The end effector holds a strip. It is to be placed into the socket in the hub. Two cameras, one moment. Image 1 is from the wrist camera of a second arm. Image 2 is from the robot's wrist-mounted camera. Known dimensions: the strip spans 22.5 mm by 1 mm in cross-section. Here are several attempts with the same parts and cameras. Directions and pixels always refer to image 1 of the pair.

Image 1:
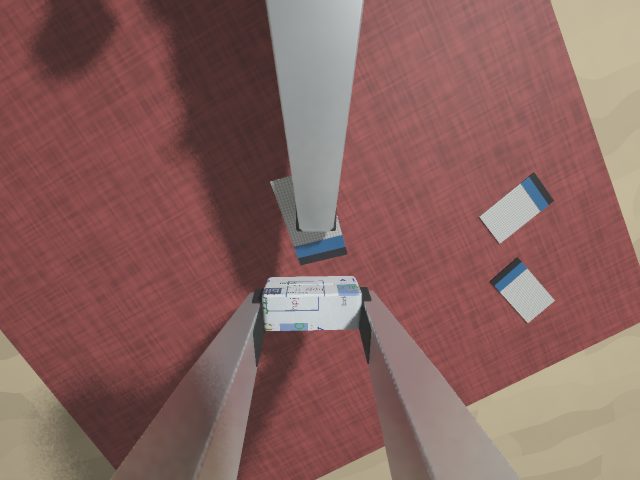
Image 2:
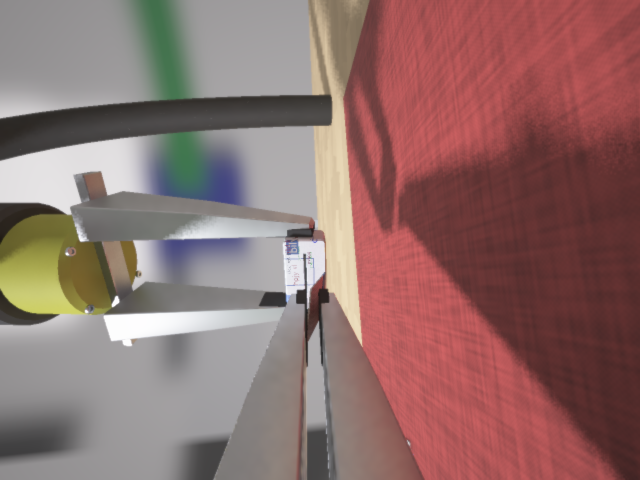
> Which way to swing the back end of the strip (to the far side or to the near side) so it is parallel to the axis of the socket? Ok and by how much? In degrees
Far side, 11.4 degrees
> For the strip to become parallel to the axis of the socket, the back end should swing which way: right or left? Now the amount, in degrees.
Right, 16.0 degrees
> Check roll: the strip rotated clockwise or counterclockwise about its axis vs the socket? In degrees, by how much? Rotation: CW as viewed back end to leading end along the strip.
Clockwise, 5.2 degrees
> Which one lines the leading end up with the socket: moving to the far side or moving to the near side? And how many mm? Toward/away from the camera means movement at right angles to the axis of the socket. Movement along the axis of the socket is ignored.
Near side, 9 mm
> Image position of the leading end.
[323, 259]

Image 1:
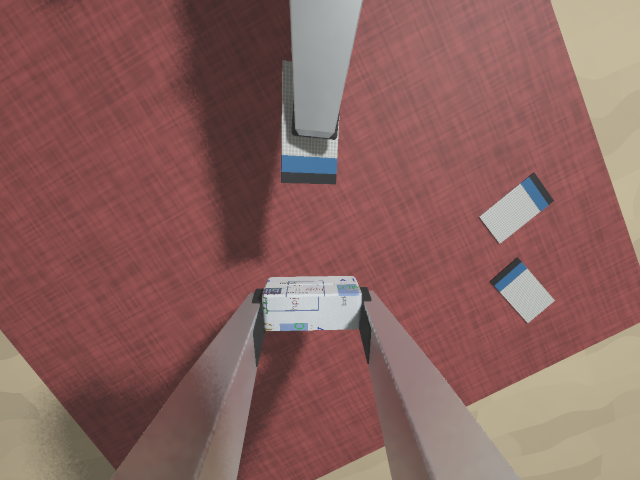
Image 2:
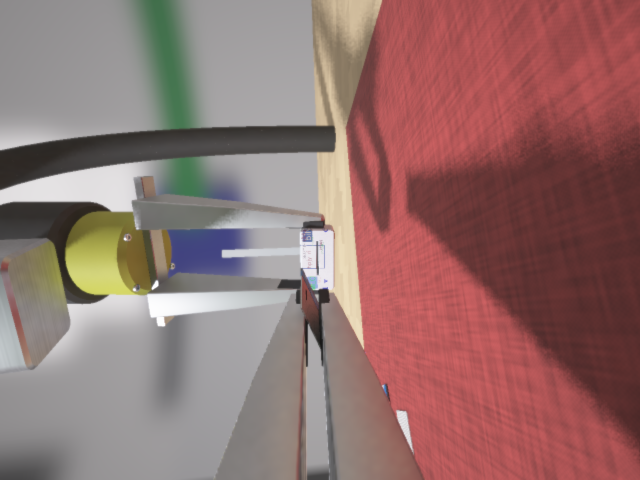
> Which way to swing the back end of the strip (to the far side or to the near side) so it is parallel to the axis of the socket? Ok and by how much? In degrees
Near side, 1.1 degrees
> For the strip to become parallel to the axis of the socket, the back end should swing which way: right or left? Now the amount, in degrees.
Left, 2.7 degrees
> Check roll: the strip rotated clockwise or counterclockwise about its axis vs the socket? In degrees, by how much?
Counterclockwise, 21.6 degrees
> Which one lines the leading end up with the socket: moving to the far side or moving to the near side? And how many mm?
Far side, 5 mm
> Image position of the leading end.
[309, 183]

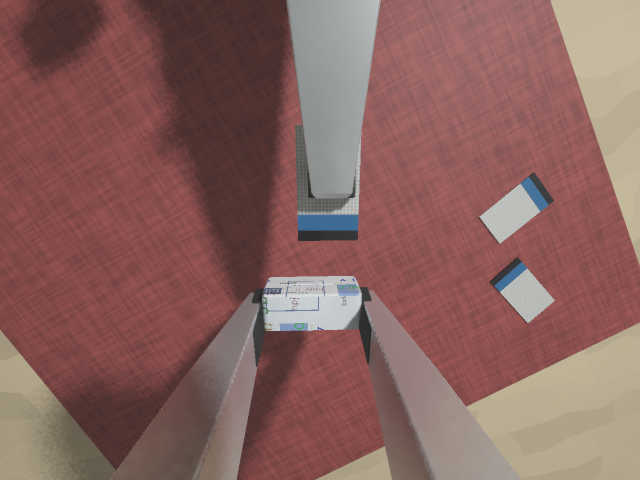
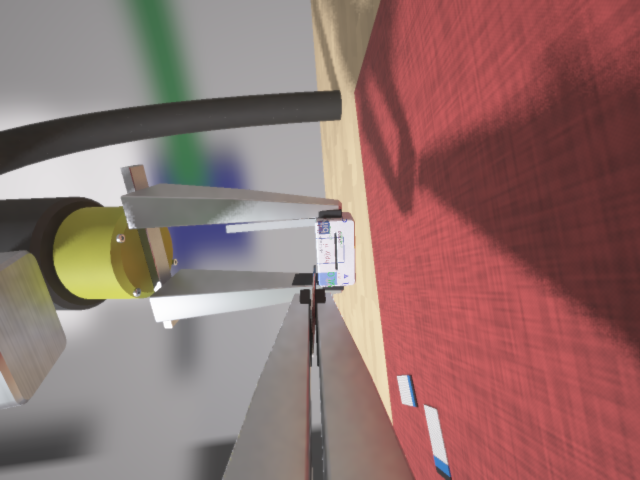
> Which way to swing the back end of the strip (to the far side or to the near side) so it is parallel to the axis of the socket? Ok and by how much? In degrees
Far side, 3.1 degrees
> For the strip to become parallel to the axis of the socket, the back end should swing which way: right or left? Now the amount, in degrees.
0.0 degrees
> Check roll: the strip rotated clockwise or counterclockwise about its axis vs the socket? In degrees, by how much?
Clockwise, 2.1 degrees
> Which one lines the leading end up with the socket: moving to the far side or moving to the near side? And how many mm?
Far side, 13 mm
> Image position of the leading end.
[327, 240]
